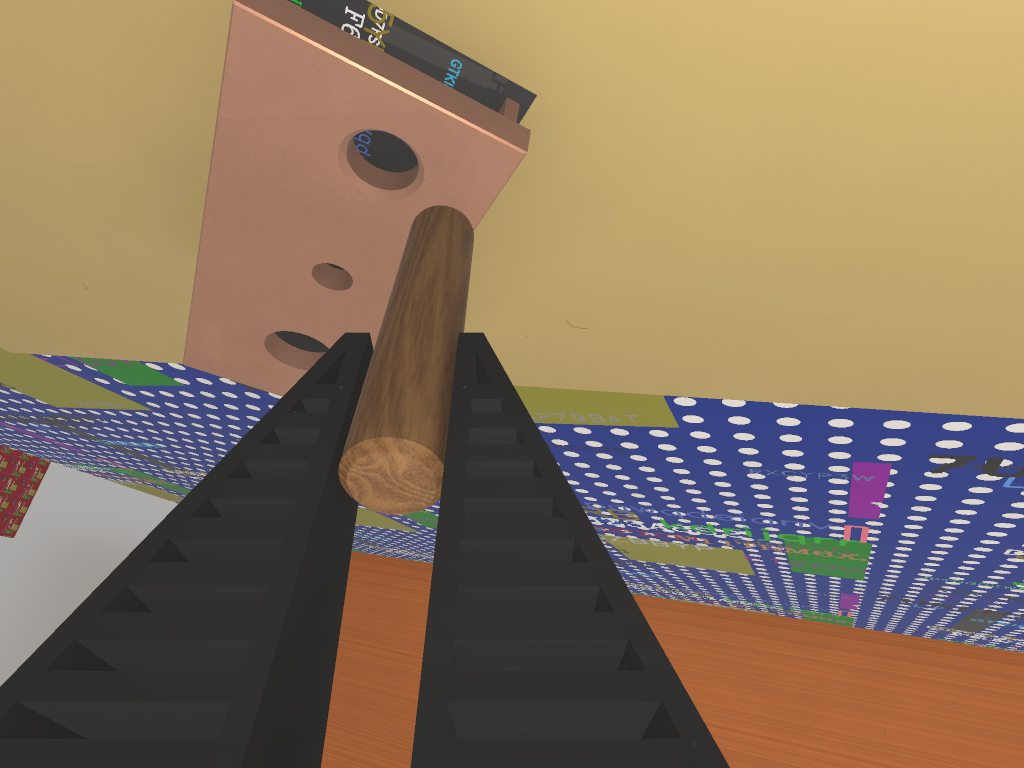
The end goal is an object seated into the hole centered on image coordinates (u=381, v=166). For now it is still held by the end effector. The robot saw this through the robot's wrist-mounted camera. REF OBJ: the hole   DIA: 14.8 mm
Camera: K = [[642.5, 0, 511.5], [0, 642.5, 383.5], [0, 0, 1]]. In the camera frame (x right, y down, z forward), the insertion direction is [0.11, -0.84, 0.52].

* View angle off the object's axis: 25°
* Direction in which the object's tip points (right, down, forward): [0.00, -0.61, 0.80]
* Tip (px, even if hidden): (442, 233)
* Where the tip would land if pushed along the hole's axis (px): (453, 188)
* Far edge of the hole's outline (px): (375, 192)
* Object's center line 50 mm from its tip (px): (411, 389)
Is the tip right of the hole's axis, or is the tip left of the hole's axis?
Right
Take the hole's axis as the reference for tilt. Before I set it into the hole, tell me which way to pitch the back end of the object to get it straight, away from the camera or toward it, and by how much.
Away from the camera by 22°
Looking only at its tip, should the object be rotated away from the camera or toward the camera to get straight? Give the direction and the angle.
Toward the camera, 22°
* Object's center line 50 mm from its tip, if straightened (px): (389, 464)
